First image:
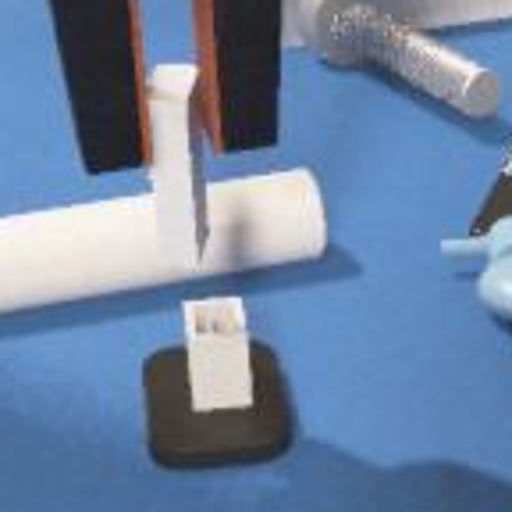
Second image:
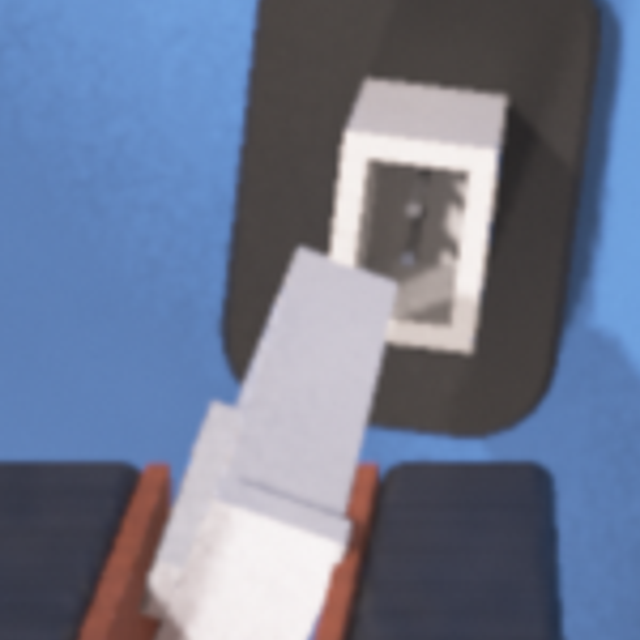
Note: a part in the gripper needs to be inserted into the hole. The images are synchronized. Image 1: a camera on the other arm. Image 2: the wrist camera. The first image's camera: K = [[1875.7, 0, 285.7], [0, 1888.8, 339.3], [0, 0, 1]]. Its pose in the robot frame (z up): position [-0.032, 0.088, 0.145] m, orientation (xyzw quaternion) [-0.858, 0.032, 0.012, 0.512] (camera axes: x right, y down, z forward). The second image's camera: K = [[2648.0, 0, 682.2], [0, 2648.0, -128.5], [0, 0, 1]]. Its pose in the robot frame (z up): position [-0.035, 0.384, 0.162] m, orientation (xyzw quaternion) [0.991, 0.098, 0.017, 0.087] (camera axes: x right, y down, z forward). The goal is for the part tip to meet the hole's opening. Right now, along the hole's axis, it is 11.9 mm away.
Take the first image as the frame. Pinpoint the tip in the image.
(185, 252)
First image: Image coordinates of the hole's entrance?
(214, 318)
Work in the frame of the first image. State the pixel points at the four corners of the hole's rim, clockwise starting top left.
(192, 305), (232, 301), (237, 331), (196, 334)
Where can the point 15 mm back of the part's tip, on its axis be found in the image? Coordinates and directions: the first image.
(177, 161)
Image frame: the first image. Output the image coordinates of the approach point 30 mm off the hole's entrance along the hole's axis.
(199, 128)
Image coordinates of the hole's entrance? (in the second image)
(408, 242)
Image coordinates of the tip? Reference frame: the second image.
(320, 334)
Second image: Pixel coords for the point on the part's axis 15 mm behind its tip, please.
(278, 479)
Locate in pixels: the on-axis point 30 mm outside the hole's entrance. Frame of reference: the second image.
(354, 446)
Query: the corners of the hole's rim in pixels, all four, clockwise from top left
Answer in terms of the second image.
(366, 156), (471, 170), (451, 327), (347, 314)
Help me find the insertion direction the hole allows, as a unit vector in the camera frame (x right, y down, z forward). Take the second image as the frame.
[-0.02, -0.18, 0.98]
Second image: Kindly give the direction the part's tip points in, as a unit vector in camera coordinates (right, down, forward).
[0.00, -0.29, 0.96]
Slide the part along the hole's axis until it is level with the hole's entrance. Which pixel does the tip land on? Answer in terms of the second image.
(344, 262)
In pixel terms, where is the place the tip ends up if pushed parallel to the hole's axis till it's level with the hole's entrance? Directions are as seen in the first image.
(191, 325)
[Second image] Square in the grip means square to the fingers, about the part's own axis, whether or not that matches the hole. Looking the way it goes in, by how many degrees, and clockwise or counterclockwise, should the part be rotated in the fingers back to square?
It should be rotated 22° counterclockwise back to square.
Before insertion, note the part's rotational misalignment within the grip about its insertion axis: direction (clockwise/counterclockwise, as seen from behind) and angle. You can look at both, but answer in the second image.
Clockwise, 22°
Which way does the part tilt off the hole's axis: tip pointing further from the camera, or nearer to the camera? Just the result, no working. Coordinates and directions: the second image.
Nearer
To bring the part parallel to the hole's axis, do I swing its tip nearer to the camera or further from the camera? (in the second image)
Further
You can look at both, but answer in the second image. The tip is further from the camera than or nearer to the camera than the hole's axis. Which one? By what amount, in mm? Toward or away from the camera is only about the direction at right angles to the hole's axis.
2 mm further
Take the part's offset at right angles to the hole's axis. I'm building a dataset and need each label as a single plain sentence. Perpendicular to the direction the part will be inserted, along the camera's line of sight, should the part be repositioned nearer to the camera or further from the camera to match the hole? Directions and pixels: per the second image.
It should be repositioned nearer to the camera.
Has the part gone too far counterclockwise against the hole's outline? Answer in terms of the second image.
No
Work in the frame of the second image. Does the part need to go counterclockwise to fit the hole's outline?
Yes
